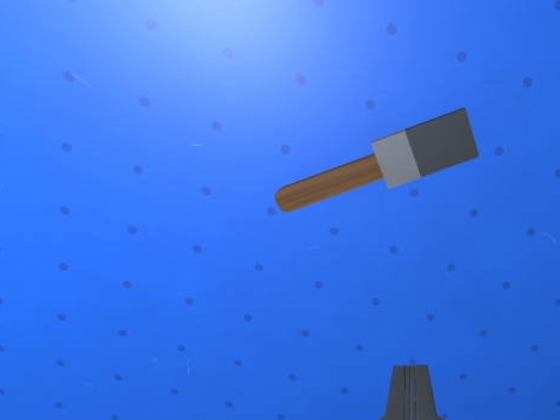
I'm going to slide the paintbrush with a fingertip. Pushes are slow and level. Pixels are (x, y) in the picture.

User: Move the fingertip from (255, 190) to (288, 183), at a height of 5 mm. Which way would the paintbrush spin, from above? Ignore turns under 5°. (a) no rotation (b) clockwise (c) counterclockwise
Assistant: a
